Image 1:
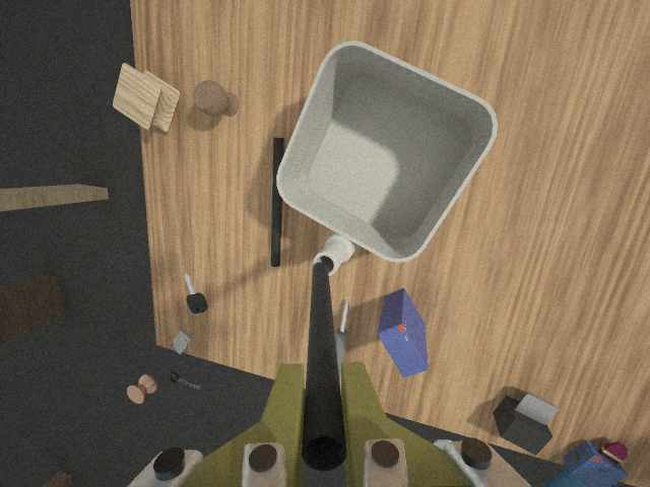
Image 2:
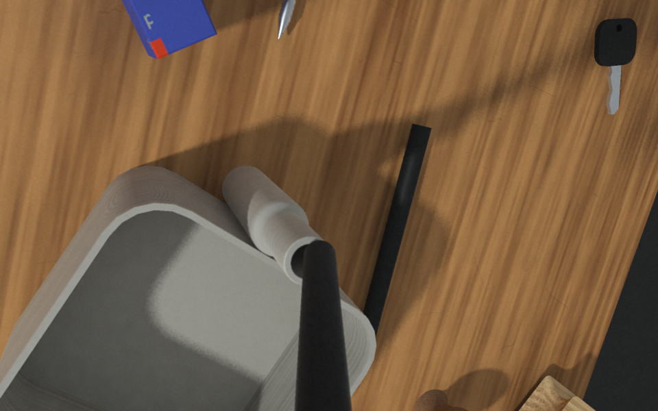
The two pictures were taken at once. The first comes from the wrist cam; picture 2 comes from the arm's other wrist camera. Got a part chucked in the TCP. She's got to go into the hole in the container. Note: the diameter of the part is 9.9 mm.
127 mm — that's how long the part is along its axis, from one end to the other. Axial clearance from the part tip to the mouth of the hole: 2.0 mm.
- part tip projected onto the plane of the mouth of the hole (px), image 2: [317, 253]
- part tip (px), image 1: [320, 269]
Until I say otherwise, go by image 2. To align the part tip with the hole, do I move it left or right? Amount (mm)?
2.9 mm left
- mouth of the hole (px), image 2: [308, 261]
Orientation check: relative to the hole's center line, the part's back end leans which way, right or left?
left
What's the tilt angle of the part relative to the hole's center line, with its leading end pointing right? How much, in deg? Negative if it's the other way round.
17
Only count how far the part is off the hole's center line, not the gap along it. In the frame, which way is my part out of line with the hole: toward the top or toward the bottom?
top
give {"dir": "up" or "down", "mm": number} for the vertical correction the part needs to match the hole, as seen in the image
{"dir": "down", "mm": 2.4}
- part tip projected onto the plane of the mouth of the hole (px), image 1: [321, 268]
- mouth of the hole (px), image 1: [324, 264]
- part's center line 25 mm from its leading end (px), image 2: [320, 284]
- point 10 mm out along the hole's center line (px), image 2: [318, 272]
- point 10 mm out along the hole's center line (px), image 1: [320, 269]
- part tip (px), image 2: [319, 255]
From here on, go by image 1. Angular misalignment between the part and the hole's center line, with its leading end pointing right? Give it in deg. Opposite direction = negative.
-17
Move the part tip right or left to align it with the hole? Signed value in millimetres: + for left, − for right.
-2.4
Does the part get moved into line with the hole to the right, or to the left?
right
